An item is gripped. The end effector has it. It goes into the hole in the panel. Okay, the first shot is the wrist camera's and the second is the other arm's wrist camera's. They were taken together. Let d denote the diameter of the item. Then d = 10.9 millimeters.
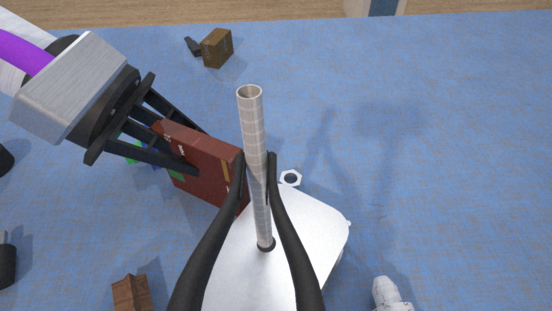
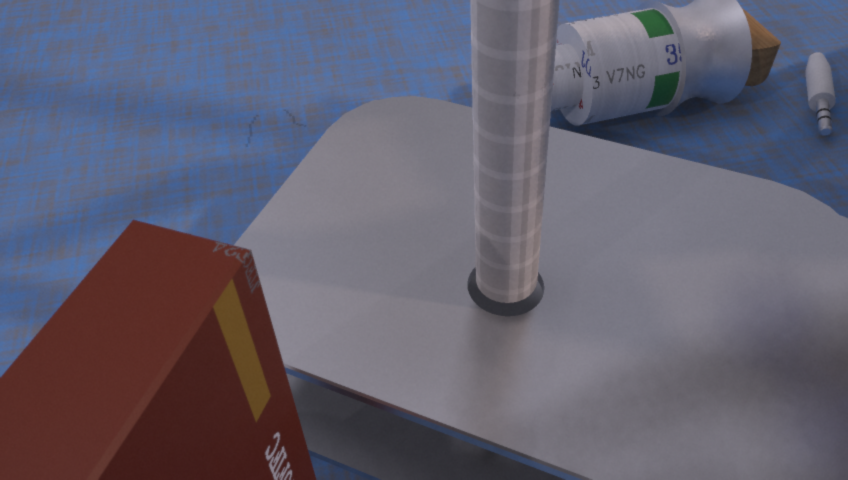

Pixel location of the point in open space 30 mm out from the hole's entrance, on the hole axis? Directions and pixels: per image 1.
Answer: (264,221)
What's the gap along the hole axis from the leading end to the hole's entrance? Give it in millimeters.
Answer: 3.1 mm
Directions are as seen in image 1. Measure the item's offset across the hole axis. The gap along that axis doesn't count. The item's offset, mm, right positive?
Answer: -0.8 mm
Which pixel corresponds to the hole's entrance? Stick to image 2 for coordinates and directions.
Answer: (505,285)
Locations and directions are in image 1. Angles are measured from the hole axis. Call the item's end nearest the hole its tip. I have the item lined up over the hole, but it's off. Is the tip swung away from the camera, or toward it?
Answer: Toward the camera.
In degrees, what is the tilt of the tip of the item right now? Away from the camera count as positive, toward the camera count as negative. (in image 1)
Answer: -3°
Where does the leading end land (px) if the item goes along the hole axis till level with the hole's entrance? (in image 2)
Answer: (505,289)
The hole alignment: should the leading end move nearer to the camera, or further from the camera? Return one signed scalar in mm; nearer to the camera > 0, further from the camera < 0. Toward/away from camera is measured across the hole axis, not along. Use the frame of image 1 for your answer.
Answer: 0.3
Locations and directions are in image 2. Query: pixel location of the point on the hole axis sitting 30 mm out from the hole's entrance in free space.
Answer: (518,161)
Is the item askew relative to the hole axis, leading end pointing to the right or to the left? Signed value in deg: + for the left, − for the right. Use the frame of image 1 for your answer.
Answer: 0
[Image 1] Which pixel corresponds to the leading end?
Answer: (265,240)
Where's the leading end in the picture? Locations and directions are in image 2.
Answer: (506,278)
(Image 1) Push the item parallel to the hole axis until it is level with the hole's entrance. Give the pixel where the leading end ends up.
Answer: (265,242)
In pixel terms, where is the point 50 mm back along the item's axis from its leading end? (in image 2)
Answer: (513,35)
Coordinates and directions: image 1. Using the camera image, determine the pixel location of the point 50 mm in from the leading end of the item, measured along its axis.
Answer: (260,198)
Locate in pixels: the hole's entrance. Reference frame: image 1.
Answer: (266,243)
